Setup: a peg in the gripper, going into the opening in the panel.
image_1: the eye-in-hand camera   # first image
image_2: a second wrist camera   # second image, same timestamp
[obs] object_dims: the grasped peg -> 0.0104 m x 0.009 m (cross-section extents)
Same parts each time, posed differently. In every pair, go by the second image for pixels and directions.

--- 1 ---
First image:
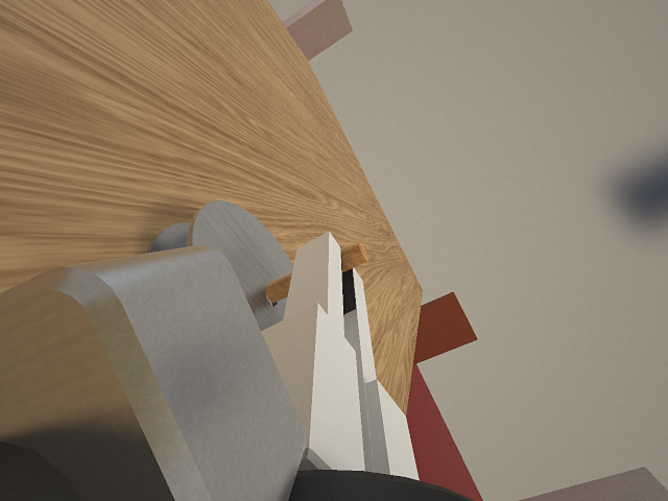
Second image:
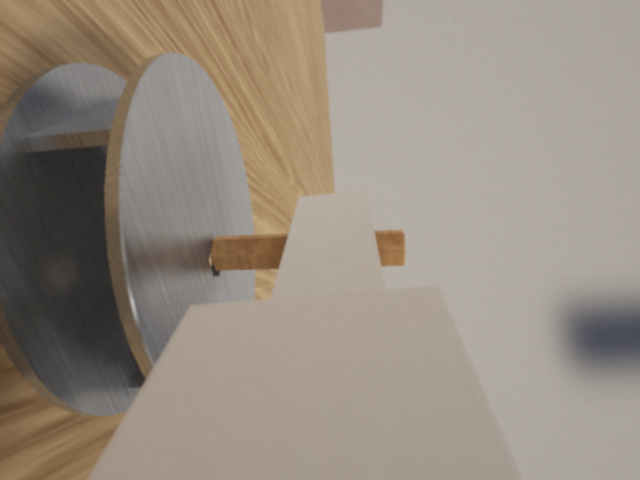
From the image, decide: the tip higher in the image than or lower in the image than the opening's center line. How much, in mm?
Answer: Higher, 1.9 mm

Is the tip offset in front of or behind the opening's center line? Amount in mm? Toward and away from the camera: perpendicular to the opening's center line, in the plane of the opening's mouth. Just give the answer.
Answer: In front, 0.4 mm

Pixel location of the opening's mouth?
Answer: (215, 259)

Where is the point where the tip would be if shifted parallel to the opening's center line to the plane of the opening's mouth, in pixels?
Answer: (215, 253)

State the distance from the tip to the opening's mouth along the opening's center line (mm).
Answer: 0.3 mm

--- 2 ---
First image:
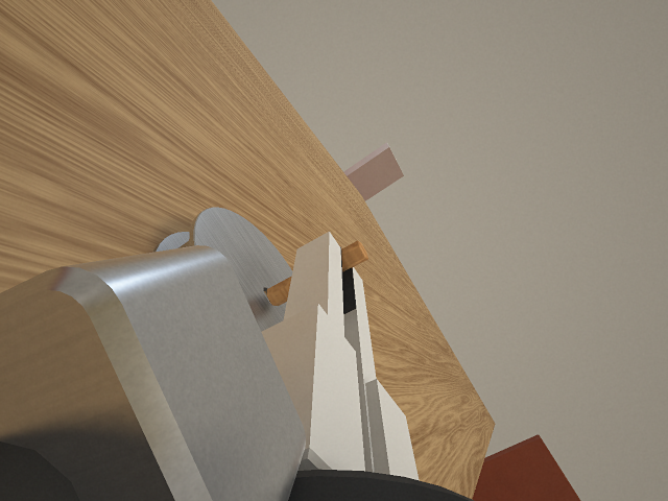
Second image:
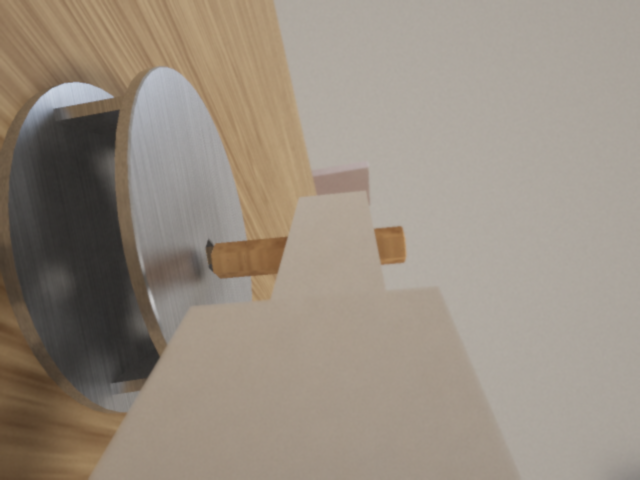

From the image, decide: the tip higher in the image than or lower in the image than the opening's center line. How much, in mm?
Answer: Lower, 1.7 mm

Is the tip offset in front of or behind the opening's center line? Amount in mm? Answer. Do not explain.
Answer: In front, 5.1 mm

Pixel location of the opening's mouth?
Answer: (211, 256)

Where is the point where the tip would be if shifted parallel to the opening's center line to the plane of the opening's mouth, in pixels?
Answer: (207, 262)

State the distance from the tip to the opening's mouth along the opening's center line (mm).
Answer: 2.7 mm

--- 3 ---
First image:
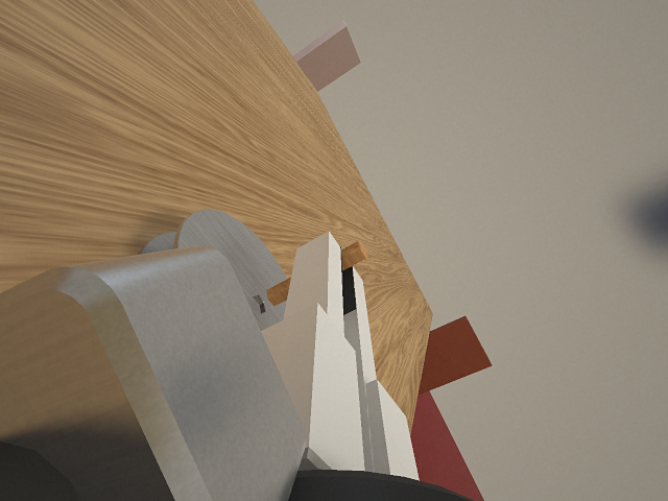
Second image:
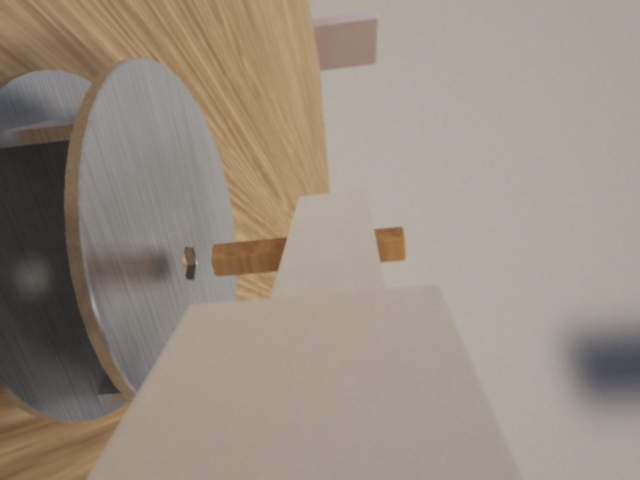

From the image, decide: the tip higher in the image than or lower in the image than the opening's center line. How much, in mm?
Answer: 0.0 mm

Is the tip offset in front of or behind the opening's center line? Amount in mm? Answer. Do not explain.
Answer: 0.0 mm

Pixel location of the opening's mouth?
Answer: (190, 263)

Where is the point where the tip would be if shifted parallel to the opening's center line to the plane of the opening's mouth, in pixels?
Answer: (190, 263)

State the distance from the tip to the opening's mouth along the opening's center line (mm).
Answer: 7.8 mm

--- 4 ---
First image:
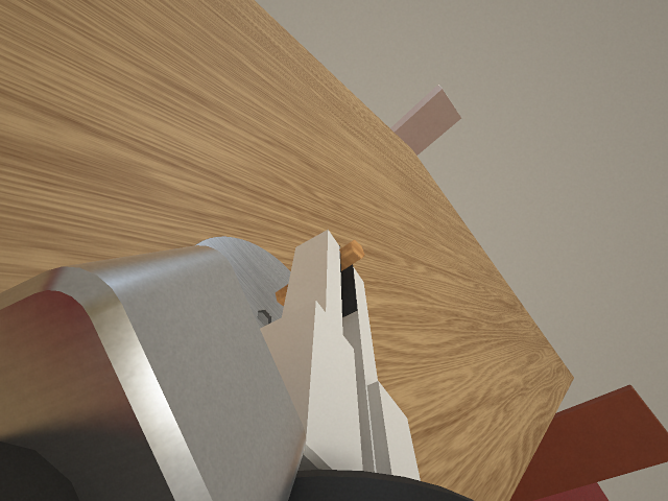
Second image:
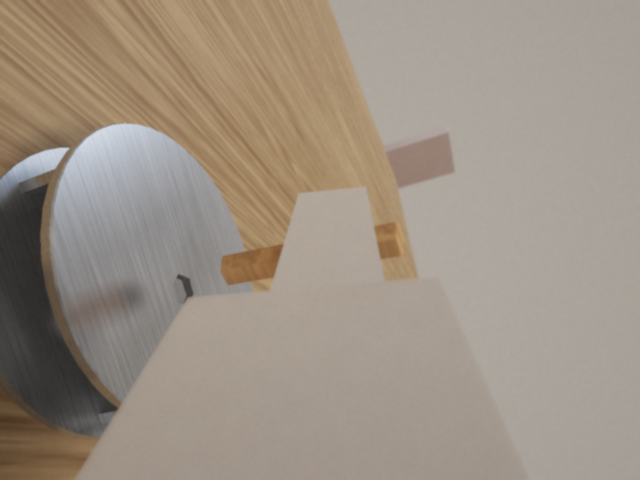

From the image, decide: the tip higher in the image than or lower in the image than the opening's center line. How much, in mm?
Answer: Higher, 2.4 mm

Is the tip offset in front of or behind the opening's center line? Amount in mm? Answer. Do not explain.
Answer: In front, 1.3 mm

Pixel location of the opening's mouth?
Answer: (184, 289)

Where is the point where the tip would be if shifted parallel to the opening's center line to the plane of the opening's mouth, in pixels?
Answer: (180, 282)

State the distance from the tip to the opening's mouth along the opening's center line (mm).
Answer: 17.7 mm
